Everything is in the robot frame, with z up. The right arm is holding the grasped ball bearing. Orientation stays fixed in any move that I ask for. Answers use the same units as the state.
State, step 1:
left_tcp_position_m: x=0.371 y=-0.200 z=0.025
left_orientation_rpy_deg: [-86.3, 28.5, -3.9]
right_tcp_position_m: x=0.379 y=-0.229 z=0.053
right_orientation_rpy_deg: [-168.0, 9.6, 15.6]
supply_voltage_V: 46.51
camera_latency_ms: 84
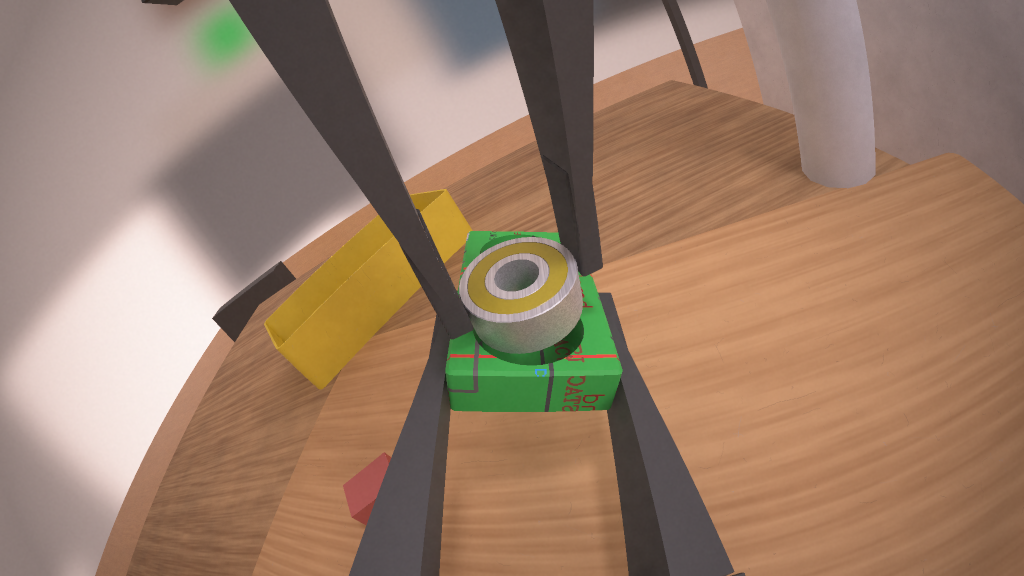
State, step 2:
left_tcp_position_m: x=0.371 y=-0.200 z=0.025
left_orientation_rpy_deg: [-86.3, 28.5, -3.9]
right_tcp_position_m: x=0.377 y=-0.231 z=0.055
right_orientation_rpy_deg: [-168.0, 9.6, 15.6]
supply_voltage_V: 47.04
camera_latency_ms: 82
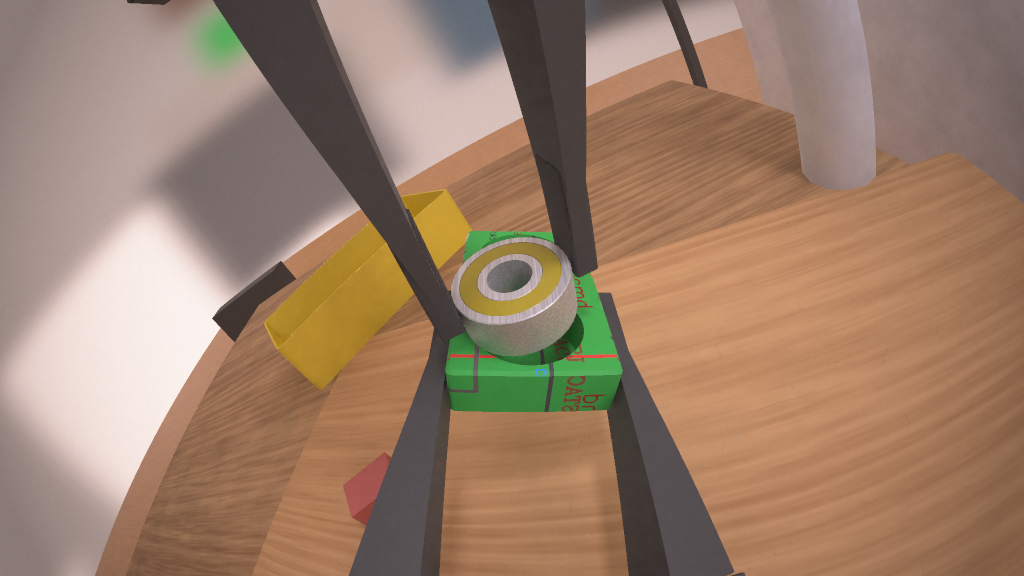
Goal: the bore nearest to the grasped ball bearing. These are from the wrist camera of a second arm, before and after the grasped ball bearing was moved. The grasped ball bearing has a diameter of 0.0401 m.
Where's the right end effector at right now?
x=0.377 y=-0.231 z=0.055

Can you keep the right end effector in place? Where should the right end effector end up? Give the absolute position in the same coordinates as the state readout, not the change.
x=0.377 y=-0.231 z=0.055
